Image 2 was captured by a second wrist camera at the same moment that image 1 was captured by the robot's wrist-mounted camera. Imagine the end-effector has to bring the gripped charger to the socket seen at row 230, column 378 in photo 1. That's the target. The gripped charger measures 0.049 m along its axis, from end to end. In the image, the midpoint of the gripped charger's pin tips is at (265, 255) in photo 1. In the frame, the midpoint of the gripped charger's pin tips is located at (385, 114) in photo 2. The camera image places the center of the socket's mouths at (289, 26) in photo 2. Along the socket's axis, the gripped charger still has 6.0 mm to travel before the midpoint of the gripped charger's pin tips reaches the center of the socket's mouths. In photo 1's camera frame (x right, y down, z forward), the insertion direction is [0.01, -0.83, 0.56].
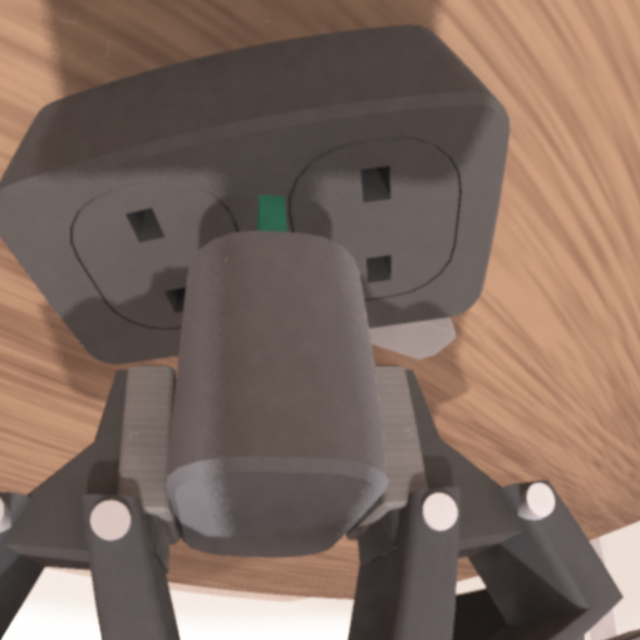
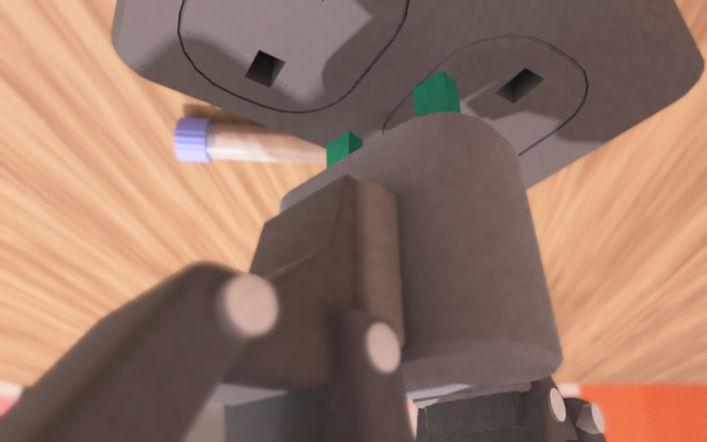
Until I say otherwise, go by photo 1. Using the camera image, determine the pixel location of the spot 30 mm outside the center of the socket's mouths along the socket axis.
(414, 358)
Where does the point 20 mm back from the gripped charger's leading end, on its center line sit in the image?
(267, 345)
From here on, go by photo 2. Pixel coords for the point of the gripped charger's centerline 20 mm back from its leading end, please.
(391, 206)
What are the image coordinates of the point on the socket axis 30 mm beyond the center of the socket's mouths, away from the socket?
(269, 172)
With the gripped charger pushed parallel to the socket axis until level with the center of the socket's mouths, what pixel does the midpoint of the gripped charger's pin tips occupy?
(385, 90)
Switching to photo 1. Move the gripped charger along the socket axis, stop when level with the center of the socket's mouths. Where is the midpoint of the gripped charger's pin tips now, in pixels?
(263, 233)
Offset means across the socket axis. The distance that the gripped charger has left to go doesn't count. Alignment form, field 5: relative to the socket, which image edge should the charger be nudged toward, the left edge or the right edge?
Right edge
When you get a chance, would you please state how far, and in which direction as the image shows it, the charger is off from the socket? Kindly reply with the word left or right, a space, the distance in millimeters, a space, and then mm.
left 21.7 mm
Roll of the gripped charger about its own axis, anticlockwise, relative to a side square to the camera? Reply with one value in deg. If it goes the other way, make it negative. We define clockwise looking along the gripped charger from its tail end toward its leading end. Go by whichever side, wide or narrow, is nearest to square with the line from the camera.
-5
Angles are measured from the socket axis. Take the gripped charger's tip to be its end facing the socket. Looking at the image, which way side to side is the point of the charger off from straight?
Right
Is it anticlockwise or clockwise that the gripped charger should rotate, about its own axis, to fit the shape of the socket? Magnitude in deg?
anticlockwise, 15°
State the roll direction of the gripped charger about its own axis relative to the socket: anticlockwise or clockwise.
clockwise
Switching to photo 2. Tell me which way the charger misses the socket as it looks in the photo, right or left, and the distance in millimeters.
Right, 17.8 millimeters
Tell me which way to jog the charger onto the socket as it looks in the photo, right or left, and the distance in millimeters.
Left, 17.8 millimeters
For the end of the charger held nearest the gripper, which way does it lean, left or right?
right
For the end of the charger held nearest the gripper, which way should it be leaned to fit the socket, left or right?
left
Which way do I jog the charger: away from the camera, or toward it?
toward
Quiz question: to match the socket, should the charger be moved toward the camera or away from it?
Toward it
